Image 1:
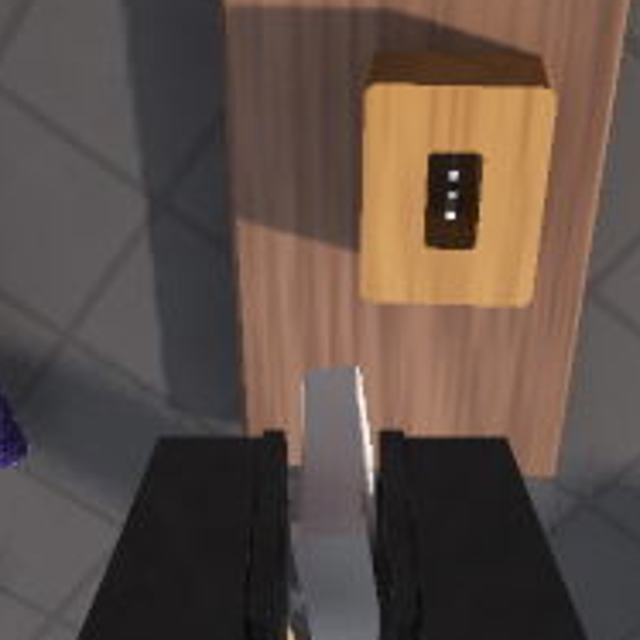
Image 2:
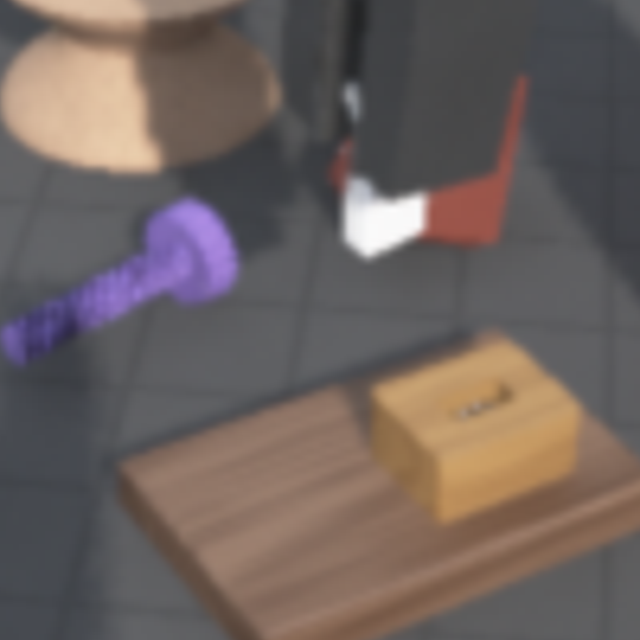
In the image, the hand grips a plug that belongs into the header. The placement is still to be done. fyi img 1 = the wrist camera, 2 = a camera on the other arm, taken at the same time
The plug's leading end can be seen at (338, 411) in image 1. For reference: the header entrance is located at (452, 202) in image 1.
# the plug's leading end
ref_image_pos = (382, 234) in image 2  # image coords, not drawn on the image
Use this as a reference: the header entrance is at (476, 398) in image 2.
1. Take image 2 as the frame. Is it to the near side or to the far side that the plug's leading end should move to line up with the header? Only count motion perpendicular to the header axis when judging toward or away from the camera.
near side
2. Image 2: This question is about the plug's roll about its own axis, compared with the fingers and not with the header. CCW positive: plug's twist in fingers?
+7.9°
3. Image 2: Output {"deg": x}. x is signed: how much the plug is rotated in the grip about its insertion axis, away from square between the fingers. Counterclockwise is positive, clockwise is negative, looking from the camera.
{"deg": 7.9}
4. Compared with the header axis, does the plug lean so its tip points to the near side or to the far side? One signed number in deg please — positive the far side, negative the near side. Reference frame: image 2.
3.4
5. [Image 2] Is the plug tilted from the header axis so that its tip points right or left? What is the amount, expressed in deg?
left, 2.0°
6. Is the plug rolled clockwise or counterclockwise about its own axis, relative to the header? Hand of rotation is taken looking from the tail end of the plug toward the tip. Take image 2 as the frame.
counterclockwise
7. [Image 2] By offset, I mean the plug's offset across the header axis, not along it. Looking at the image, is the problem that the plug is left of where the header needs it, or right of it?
It's left of it.
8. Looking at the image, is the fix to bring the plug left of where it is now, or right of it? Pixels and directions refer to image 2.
The fix is to bring it right.
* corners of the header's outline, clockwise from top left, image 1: (428, 151), (484, 152), (475, 250), (422, 248)
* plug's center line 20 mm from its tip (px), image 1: (339, 573)
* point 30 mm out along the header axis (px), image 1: (459, 369)
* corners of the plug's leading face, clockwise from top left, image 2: (342, 238), (398, 213), (422, 231), (366, 257)
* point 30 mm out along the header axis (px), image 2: (490, 199)
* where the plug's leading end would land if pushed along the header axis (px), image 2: (377, 382)
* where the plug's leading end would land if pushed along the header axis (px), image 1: (353, 285)
